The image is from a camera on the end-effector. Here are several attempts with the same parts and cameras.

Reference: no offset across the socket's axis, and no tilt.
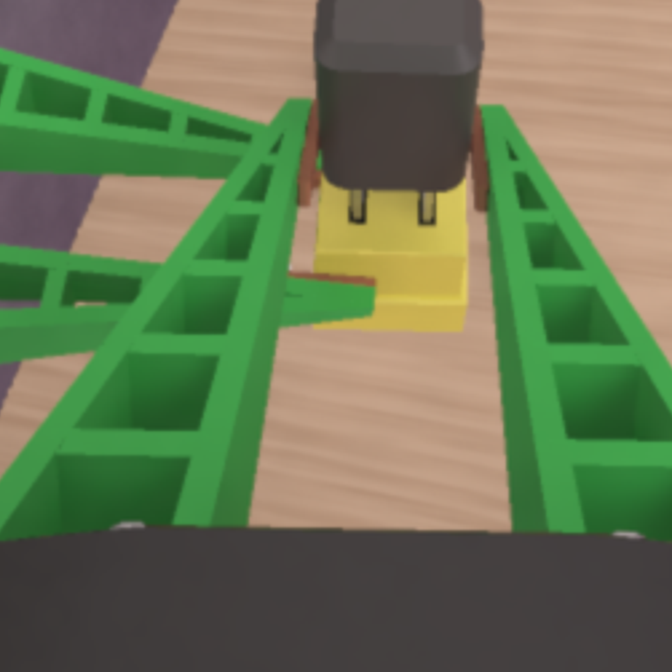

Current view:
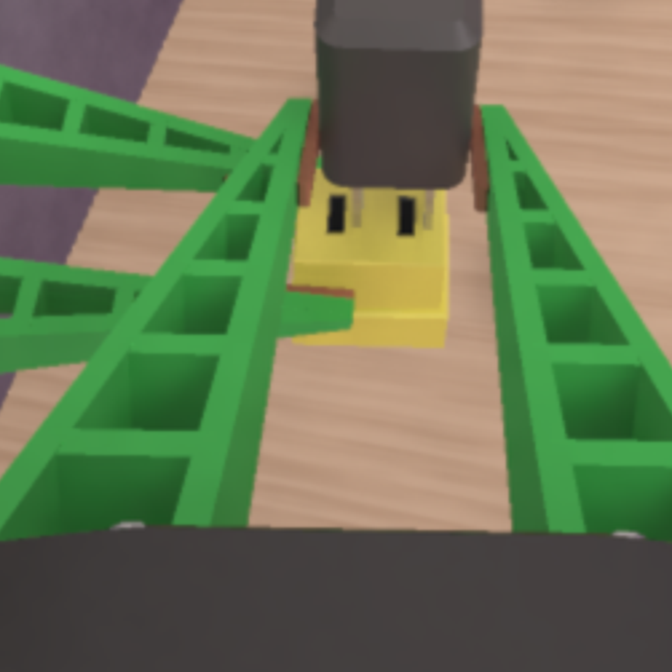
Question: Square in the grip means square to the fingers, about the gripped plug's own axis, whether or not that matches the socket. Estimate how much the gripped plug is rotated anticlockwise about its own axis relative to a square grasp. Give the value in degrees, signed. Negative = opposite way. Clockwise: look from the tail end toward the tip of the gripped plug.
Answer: 0.0

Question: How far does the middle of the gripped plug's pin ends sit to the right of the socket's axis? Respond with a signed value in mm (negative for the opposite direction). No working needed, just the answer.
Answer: 3.8

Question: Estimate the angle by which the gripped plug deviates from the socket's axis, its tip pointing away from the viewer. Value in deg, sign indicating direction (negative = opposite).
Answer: -3.5

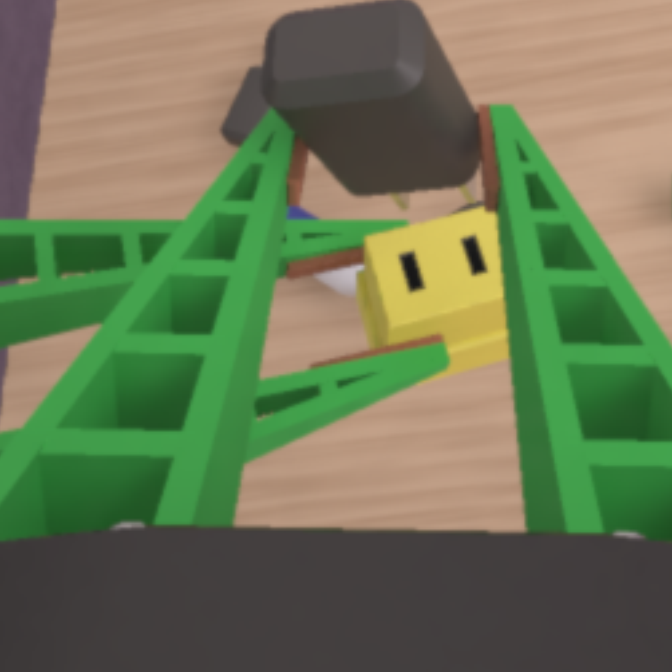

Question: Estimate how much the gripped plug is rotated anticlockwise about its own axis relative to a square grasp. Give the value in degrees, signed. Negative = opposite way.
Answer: 1.0

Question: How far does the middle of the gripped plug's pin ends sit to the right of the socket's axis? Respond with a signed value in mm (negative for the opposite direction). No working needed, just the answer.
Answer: -2.3

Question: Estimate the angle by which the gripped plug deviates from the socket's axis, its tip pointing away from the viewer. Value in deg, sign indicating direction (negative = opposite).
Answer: 8.2

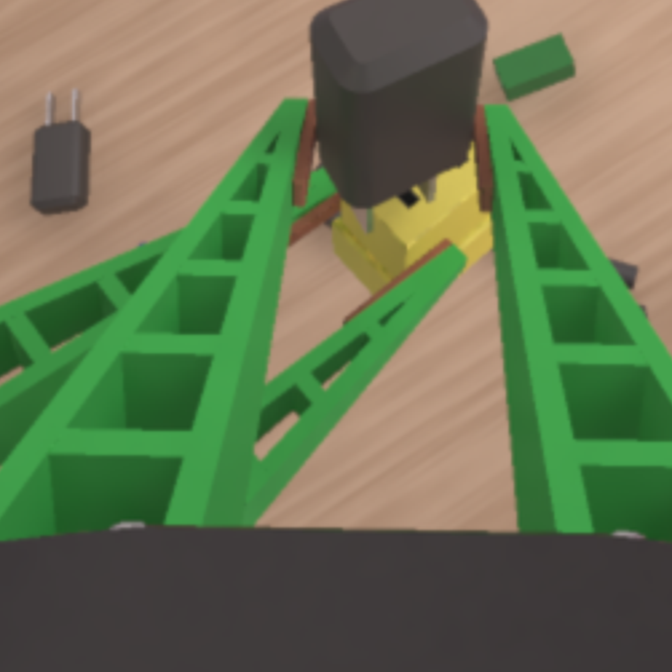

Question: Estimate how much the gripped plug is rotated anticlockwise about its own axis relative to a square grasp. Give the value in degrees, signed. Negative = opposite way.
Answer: 30.3

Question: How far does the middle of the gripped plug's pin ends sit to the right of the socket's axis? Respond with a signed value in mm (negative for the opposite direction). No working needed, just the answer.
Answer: -5.8

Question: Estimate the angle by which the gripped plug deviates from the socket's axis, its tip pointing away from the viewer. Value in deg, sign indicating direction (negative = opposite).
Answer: 0.0

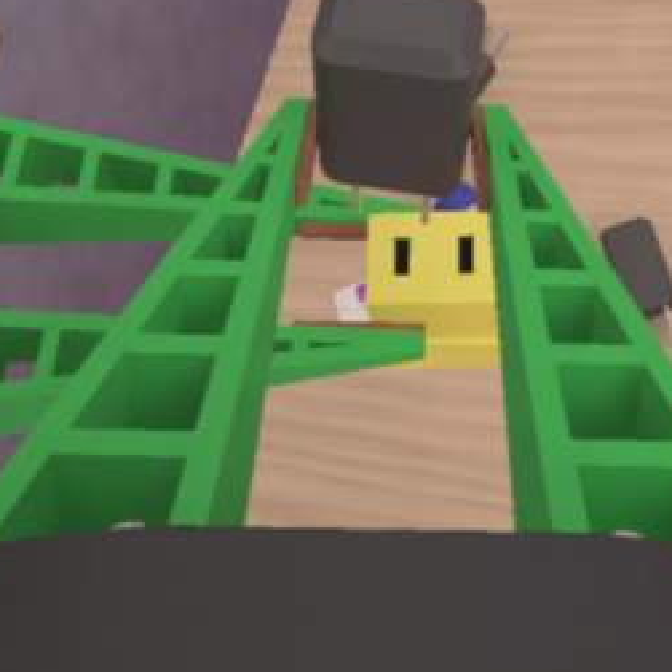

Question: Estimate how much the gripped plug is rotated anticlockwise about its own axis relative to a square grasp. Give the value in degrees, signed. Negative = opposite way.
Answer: -7.4

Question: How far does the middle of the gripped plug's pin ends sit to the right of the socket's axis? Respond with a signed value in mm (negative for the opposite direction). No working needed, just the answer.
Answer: -5.2

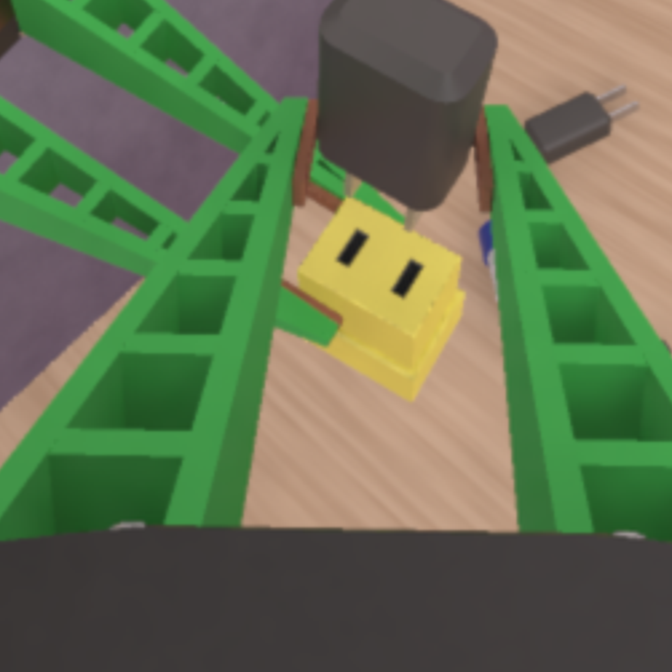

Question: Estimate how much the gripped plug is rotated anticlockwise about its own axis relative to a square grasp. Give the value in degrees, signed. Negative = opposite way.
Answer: -29.2

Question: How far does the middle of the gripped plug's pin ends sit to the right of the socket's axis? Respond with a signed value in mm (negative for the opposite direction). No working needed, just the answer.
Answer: 0.8

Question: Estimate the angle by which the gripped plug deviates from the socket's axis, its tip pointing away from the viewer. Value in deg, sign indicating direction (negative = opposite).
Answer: 1.5

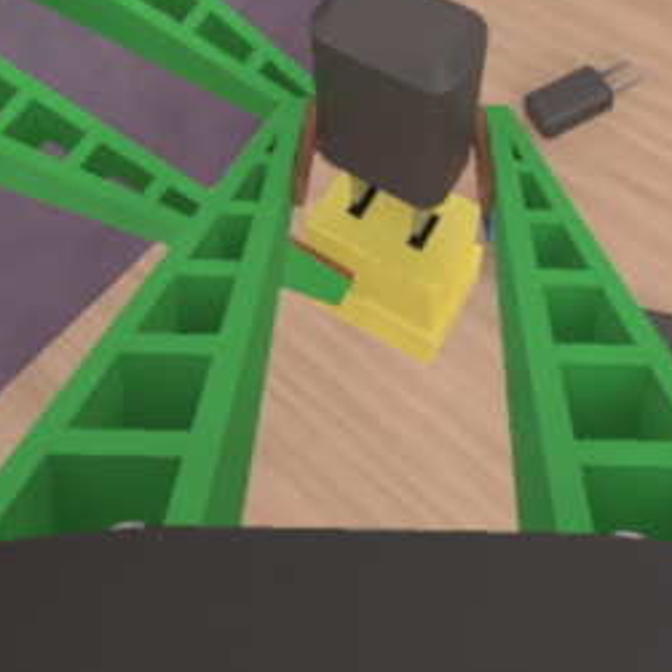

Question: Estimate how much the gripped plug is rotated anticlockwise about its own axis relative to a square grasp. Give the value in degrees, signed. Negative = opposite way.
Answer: -27.5

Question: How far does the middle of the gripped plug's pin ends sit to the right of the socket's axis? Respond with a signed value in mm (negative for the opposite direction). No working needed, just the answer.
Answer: -0.2

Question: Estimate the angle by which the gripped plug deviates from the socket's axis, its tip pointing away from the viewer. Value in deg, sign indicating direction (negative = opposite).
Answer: 0.0

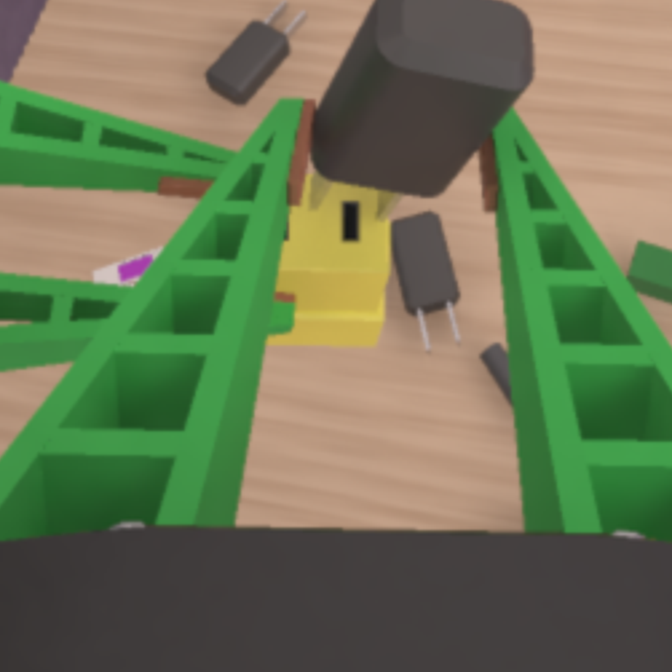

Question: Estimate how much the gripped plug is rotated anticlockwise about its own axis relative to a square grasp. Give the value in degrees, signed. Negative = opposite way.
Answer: 0.0

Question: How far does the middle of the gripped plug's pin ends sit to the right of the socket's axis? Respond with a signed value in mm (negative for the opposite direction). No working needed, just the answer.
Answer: 4.9

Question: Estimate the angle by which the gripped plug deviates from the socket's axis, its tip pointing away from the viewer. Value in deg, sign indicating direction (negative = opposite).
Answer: -1.4
